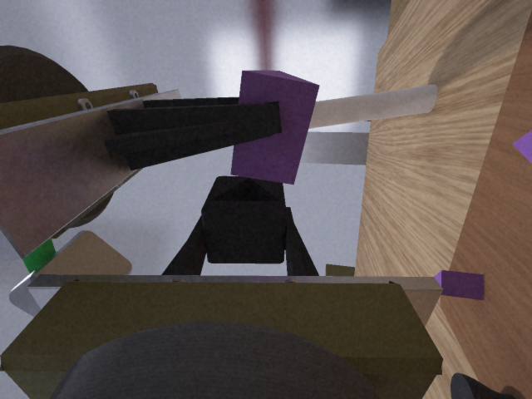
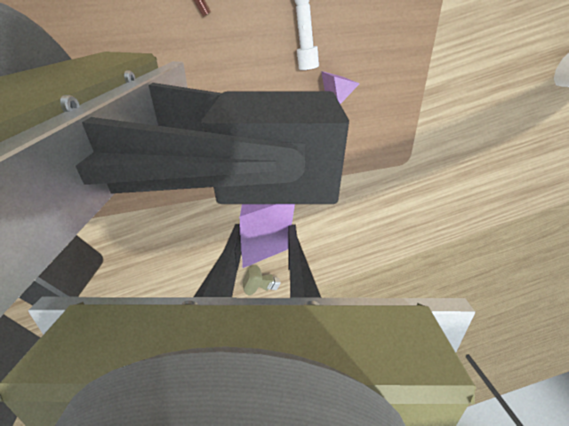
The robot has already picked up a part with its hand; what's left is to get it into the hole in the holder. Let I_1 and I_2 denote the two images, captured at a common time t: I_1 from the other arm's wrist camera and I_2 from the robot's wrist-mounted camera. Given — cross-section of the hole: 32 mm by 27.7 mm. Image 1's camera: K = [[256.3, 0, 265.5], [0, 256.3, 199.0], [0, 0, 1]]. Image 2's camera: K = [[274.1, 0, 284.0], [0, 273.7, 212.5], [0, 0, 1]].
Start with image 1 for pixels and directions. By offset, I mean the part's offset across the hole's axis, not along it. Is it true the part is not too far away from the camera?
Yes
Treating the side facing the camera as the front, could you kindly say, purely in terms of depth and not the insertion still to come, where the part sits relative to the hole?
In front of it
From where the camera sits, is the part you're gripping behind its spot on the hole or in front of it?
In front
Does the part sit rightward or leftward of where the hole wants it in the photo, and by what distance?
Rightward, 7.5 mm
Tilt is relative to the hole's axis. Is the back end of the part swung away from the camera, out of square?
No
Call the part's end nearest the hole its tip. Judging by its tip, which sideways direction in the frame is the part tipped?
Left
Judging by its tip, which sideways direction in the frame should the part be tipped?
Right
